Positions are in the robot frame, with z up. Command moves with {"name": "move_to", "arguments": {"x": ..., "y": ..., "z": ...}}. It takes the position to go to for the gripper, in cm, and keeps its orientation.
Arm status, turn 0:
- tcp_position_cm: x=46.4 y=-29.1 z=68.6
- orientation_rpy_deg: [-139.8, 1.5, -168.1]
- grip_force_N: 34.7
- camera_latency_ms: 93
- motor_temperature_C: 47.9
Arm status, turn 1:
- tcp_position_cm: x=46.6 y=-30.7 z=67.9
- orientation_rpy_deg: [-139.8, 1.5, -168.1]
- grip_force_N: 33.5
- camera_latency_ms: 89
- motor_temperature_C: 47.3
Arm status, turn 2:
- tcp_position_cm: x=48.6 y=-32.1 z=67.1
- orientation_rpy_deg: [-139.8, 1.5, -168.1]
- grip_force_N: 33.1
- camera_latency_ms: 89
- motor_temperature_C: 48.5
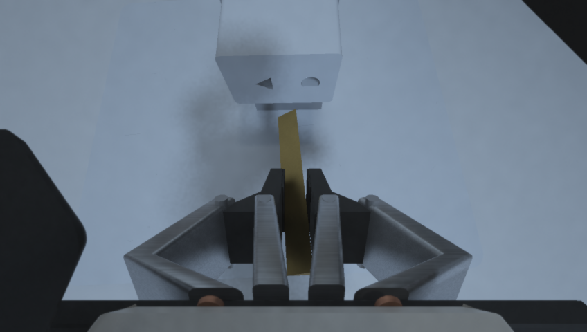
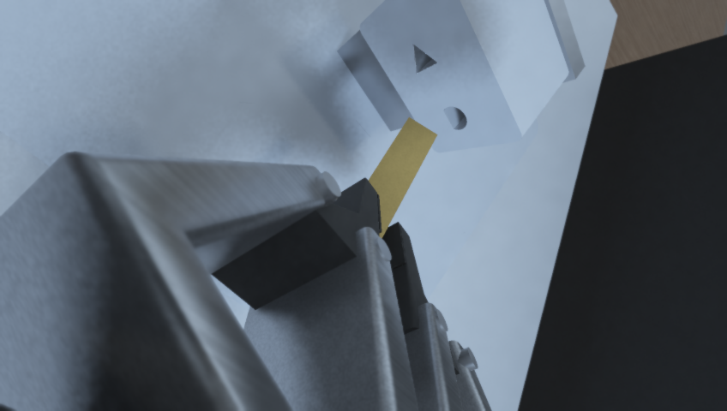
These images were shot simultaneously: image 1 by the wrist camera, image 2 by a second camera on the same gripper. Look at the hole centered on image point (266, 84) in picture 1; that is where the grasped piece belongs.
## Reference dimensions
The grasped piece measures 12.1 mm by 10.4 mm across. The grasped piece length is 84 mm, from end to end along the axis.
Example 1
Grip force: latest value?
33.1 N
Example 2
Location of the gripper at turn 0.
x=46.4 y=-29.1 z=68.6
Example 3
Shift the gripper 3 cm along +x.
{"name": "move_to", "arguments": {"x": 51.6, "y": -32.1, "z": 67.1}}
